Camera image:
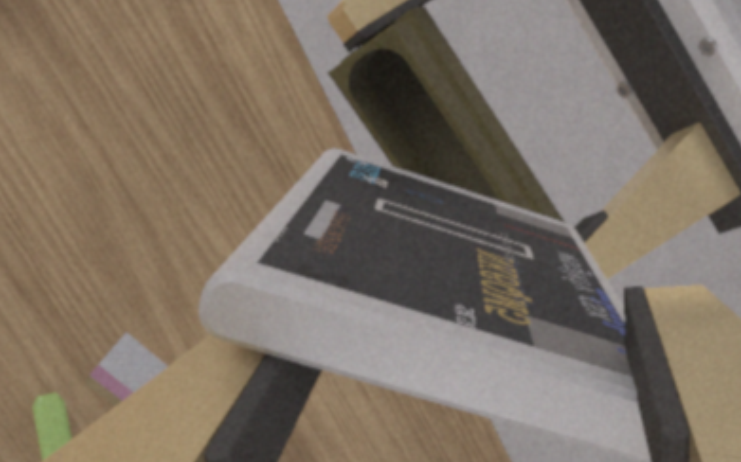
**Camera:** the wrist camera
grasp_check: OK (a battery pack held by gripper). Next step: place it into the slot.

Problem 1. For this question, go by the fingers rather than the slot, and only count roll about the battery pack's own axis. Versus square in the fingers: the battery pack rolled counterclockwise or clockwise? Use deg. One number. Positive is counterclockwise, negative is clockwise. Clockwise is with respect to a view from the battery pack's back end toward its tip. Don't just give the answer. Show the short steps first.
Across its tip, its midline runs from [324, 164] to [569, 243]
Square in the fingers, that would run from [321, 215] to [577, 194]
So it's rolled about 23° clockwise
Final answer: -23
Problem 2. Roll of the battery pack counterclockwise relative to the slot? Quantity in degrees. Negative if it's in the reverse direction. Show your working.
Across its tip, its midline runs from [324, 164] to [569, 243]
Matched to the slot, that would run from [373, 94] to [520, 305]
So it's rolled about 38° counterclockwise
Final answer: 38
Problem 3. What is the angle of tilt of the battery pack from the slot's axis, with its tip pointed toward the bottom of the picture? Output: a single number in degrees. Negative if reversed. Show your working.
Tip at [449, 204]
50 mm back along its center line: [452, 274]
If it were straight, that would be at [409, 289]
The difference has a component of 15.6 px toward the top of the picture
At about 6.86 px/mm, that's 15.6 / 6.86 = 2.3 mm
Its back end leans asin(2.3 / 50) = 3° that way, so its tip points toward the bottom of the picture
Final answer: 3
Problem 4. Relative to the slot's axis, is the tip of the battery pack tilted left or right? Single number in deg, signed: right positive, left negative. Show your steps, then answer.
Tip at [449, 204]
50 mm back along its center line: [452, 274]
If it were straight, that would be at [409, 289]
The difference has a component of 43.1 px right
At about 7.18 px/mm, that's 43.1 / 7.18 = 6.0 mm
Its back end leans asin(6.0 / 50) = 7° that way, so its tip points left
Final answer: -7
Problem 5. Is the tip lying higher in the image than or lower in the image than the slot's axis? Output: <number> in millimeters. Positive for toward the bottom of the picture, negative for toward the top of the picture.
2.8
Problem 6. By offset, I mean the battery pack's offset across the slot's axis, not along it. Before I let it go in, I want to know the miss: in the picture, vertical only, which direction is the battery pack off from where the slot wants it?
Down
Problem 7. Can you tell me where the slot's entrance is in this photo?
[447, 178]
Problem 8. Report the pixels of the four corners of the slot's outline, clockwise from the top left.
[336, 75], [390, 36], [550, 275], [498, 307]
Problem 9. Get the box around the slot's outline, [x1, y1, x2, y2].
[336, 36, 550, 307]
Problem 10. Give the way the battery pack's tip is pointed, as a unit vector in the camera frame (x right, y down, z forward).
[-0.04, -0.33, 0.94]
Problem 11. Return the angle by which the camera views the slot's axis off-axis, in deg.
14°
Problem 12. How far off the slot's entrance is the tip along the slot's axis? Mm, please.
Hard to tell from nearly end-on: roughly 1 to 20 mm. A side view would help.
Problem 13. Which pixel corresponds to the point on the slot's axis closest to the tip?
[440, 189]
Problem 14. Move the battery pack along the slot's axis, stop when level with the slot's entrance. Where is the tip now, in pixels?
[455, 192]
